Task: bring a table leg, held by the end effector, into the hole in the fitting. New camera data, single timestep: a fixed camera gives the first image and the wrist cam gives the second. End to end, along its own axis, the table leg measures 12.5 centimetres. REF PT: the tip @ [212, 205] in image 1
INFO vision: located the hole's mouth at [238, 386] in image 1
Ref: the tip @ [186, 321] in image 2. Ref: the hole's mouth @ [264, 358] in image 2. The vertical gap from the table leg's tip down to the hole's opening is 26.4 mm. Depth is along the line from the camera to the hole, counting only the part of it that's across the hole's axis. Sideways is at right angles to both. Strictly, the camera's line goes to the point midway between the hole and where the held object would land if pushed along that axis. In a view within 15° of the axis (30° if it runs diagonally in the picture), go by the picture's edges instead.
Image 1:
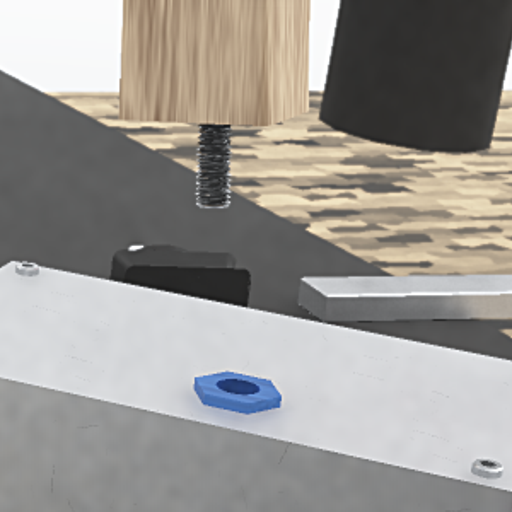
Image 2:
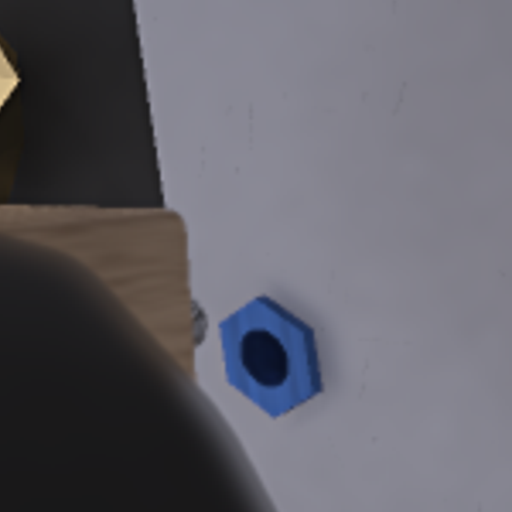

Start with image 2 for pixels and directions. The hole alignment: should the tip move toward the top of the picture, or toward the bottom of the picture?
Down
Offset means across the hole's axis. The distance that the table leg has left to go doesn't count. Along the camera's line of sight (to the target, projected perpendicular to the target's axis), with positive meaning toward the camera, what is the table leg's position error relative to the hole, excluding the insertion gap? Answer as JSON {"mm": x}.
{"mm": 16.0}
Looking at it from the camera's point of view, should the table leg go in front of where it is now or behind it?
behind
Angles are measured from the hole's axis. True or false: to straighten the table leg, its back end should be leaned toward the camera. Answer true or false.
false
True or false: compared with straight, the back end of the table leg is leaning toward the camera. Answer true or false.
true
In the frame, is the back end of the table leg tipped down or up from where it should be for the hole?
up
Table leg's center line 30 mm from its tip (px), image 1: [217, 26]
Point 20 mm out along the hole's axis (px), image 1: [253, 272]
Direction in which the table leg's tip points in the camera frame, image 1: [0.00, 0.97, 0.26]
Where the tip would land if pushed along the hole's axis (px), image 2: [336, 271]
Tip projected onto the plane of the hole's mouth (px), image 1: [194, 352]
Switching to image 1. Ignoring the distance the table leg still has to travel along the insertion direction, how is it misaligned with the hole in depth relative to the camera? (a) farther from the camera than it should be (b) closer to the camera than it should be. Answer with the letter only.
a
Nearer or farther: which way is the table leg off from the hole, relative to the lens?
Farther
